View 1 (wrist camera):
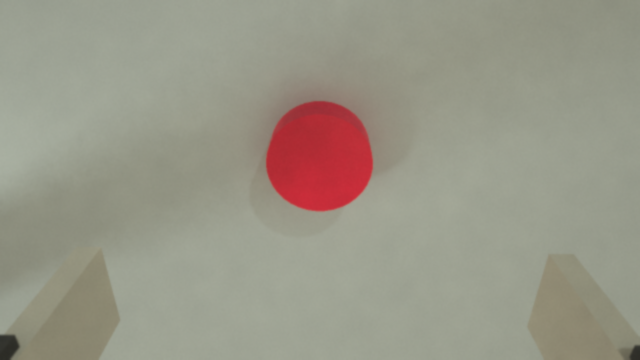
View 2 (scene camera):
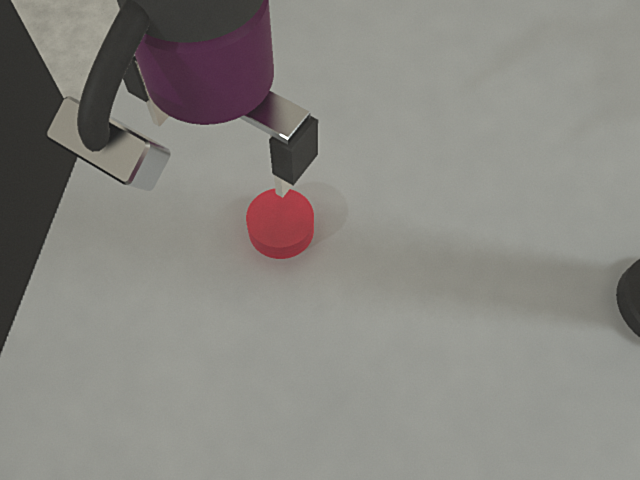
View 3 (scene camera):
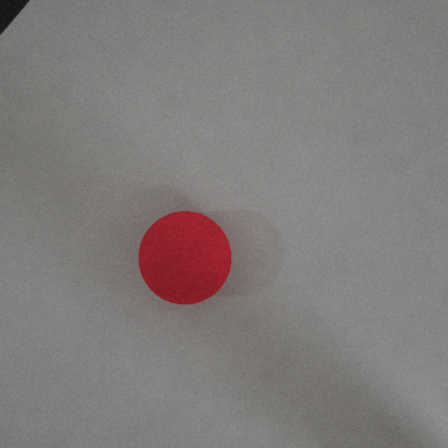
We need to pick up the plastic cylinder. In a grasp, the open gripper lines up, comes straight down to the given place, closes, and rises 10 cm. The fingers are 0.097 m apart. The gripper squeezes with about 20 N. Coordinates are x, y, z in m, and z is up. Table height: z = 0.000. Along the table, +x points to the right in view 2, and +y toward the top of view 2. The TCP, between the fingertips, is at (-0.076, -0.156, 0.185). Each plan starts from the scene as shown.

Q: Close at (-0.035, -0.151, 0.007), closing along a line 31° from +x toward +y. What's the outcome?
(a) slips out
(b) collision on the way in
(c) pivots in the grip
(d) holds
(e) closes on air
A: a

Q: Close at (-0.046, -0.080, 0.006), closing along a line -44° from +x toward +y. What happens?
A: A finger hits the plastic cylinder on the way in.

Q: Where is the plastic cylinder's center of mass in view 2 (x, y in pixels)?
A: (280, 223)

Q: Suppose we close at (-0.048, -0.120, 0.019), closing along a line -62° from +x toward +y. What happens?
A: It's held firmly, and lifts cleanly.

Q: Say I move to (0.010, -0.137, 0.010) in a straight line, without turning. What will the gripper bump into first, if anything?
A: The plastic cylinder

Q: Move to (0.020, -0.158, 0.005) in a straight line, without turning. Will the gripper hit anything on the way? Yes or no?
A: Yes

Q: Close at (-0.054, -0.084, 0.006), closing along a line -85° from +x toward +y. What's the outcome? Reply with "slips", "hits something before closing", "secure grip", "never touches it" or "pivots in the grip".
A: hits something before closing

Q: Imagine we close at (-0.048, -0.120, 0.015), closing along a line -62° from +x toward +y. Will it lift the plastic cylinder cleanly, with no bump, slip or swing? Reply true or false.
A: true

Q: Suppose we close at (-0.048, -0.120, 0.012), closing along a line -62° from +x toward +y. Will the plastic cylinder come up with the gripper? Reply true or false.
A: true

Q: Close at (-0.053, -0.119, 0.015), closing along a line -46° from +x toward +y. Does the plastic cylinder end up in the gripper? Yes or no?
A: Yes

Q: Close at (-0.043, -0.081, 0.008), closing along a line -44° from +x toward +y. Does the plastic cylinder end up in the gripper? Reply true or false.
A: false

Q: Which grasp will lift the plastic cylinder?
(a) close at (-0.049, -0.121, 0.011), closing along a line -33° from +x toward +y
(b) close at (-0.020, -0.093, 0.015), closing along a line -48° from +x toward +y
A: (a)

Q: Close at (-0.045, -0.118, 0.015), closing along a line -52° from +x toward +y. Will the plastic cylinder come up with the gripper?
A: Yes
